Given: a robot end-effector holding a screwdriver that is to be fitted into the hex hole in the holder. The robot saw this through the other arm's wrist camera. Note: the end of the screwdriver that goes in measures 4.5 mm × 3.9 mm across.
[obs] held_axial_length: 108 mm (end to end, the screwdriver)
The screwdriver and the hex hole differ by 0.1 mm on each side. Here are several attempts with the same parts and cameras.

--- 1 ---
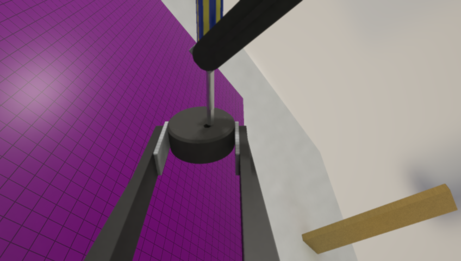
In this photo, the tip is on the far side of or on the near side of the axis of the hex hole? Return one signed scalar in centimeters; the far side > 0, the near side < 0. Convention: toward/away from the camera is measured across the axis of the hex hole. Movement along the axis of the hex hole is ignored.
0.09
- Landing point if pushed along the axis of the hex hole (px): (210, 124)
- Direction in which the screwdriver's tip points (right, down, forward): [-0.03, 0.89, 0.45]

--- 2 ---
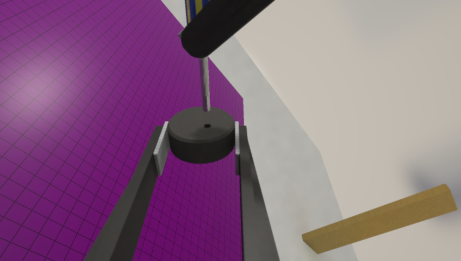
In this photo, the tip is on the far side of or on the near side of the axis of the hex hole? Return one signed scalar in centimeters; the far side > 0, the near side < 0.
0.00
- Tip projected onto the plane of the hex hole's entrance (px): (207, 125)
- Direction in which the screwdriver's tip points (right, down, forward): [0.00, 0.82, 0.57]

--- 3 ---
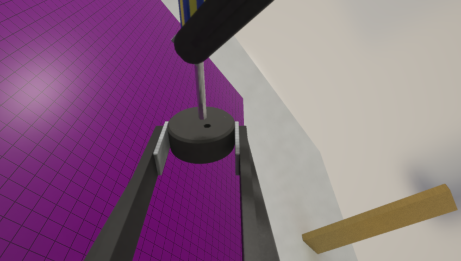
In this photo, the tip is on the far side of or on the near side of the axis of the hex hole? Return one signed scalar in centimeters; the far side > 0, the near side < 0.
-0.91
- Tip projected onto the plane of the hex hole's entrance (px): (203, 134)
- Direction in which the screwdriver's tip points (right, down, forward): [0.00, 0.82, 0.57]

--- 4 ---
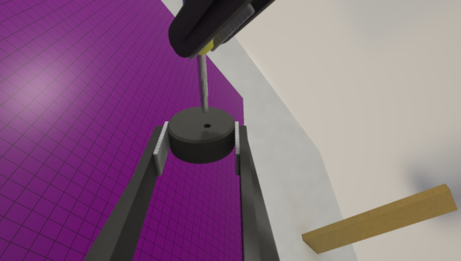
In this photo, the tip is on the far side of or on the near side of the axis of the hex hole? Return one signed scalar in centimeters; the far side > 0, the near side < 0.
-0.36
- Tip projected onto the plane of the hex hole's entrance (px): (205, 129)
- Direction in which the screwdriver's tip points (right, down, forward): [0.00, 0.82, 0.58]

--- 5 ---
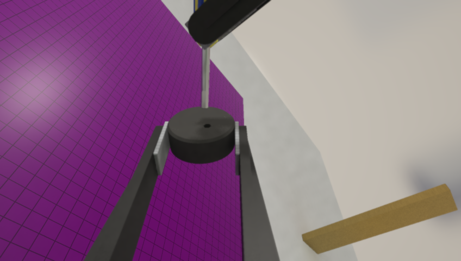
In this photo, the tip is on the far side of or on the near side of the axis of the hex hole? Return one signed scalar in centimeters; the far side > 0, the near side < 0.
0.06
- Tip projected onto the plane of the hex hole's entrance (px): (205, 125)
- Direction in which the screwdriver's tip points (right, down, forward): [-0.06, 0.93, 0.35]

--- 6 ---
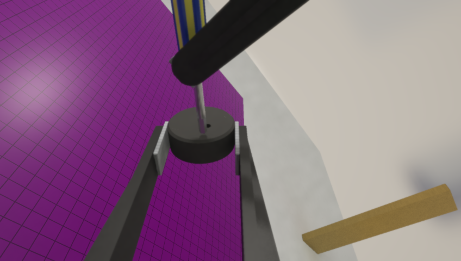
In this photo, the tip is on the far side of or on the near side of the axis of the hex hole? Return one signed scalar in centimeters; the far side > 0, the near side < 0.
-0.99
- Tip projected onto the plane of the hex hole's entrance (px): (203, 135)
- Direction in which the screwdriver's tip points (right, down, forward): [0.03, 0.78, 0.63]

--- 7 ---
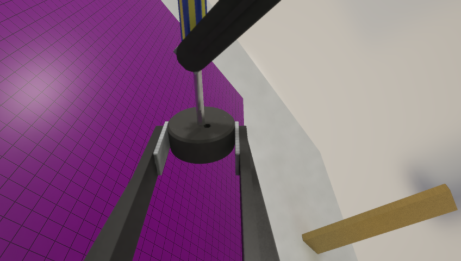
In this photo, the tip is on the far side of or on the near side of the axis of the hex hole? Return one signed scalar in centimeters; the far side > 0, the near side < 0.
-0.11
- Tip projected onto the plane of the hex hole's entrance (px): (201, 127)
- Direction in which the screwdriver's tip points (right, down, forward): [0.01, 0.88, 0.48]

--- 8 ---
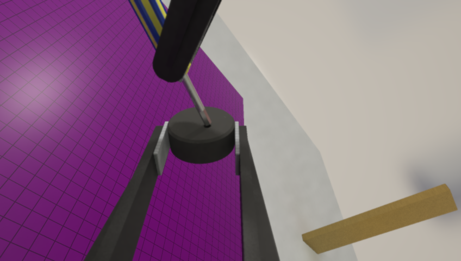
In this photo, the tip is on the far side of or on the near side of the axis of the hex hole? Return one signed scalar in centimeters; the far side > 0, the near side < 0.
0.08
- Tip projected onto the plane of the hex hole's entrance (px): (208, 125)
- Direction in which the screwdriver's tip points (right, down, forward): [0.36, 0.77, 0.52]
